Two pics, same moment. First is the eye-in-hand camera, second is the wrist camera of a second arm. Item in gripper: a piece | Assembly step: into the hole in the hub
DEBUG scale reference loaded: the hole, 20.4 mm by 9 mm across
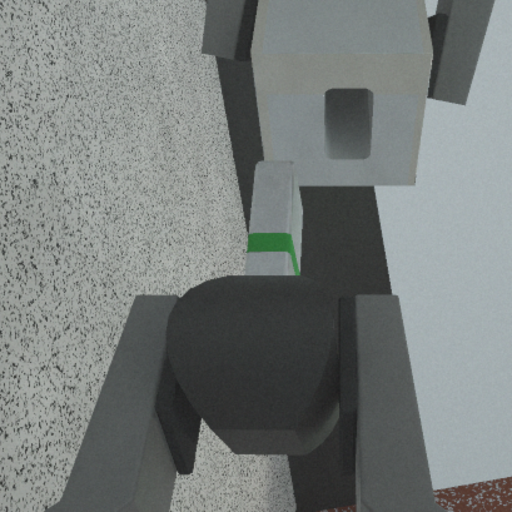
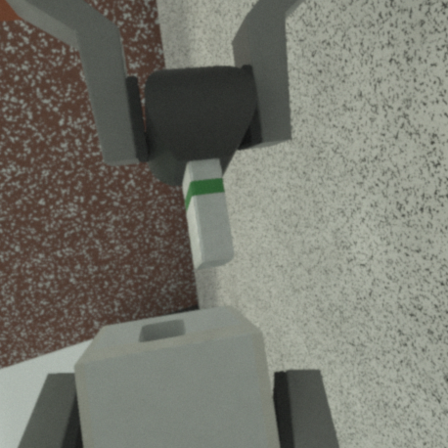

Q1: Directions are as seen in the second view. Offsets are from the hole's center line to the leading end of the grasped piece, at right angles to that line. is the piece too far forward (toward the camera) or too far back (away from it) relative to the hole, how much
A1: too far back, 4.1 mm

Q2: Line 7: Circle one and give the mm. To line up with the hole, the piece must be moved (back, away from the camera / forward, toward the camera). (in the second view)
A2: Forward, toward the camera, 4.1 mm

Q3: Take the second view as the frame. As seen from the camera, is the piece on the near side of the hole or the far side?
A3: far

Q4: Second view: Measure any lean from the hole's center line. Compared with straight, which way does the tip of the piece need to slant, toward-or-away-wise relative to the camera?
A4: Away from the camera

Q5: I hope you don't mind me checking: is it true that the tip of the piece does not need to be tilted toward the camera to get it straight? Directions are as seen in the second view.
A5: Yes

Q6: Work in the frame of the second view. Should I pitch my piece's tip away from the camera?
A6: Yes.

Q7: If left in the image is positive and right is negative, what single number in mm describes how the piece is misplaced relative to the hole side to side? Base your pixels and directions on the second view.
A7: -12.2 mm
